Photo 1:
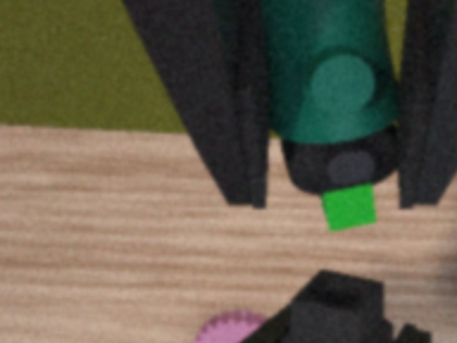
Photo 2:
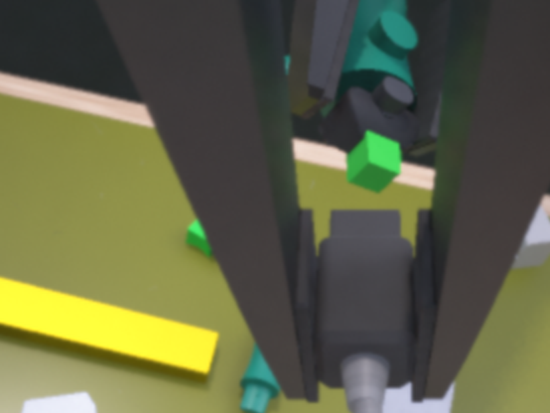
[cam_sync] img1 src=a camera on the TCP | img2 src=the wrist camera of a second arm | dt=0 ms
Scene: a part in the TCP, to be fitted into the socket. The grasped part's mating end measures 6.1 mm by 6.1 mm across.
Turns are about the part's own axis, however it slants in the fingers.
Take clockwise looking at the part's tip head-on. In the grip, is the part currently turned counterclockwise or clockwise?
clockwise
